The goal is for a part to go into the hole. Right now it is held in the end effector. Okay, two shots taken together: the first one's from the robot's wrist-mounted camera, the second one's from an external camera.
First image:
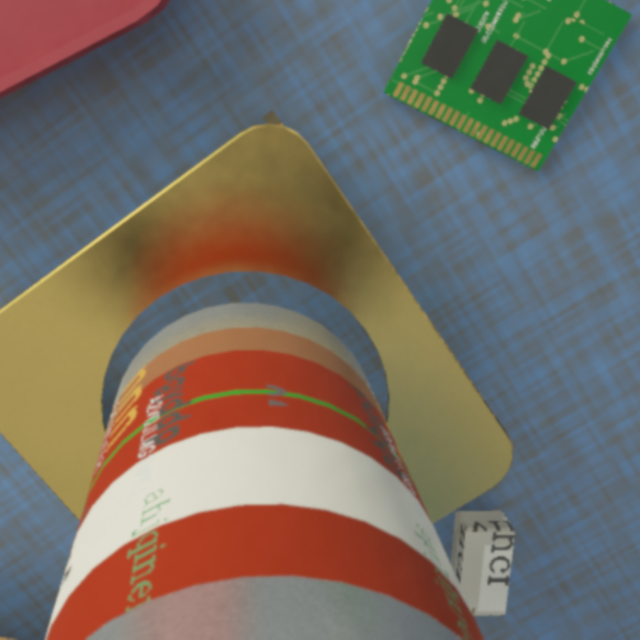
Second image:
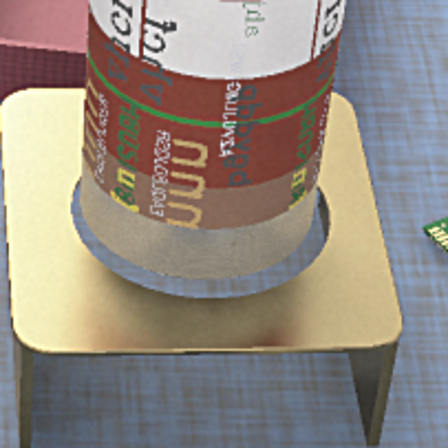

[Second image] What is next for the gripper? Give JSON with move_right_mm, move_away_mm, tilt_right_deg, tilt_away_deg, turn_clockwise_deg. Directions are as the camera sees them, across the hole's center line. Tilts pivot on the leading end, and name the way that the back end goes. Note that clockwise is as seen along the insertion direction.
{"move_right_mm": 1.3, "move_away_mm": 1.8, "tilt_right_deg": 0, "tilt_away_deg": 0, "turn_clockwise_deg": 0}

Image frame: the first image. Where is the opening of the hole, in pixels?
[245, 409]

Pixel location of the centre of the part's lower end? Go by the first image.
[243, 423]

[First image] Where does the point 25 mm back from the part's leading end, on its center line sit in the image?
[247, 479]

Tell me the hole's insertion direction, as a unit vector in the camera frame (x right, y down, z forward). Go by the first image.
[0.00, -0.31, 0.95]

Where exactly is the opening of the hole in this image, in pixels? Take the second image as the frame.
[200, 210]

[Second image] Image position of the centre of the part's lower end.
[196, 207]

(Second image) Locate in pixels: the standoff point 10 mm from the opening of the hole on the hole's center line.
[203, 179]

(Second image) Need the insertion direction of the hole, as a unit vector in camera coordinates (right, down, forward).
[-0.06, 0.65, 0.76]

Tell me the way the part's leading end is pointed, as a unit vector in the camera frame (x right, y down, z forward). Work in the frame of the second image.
[-0.07, 0.65, 0.76]

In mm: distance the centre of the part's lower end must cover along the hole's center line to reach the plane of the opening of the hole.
2 mm

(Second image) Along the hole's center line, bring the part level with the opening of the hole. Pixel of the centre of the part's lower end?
[195, 215]

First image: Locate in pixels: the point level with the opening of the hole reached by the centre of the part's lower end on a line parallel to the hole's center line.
[243, 418]
